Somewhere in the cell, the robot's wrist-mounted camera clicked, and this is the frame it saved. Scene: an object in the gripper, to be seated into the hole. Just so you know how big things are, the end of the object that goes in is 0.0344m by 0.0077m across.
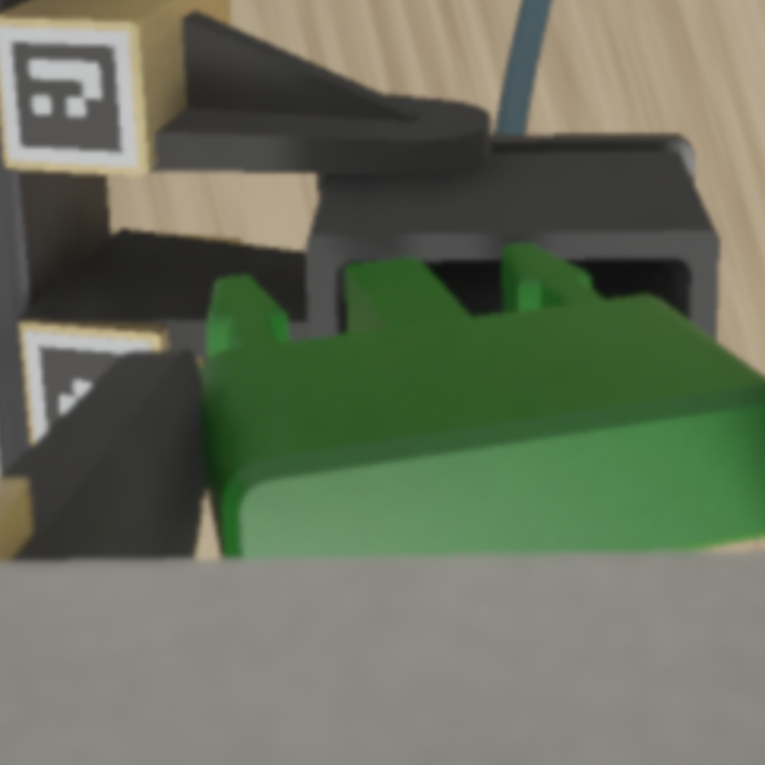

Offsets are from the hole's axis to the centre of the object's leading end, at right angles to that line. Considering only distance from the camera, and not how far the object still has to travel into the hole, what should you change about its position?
Move it farther from the camera
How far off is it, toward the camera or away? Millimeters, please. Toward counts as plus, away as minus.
+3.3 mm
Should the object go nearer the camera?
No
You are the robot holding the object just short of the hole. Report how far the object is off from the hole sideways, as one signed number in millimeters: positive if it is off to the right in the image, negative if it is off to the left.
-12.8 mm
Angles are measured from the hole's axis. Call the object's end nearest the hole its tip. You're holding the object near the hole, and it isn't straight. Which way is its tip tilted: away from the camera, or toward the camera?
away
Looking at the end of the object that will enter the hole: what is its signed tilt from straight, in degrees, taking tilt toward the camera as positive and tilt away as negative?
-9°
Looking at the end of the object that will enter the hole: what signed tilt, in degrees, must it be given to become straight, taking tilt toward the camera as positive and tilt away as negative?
9°
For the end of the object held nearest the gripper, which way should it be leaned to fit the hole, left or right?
left
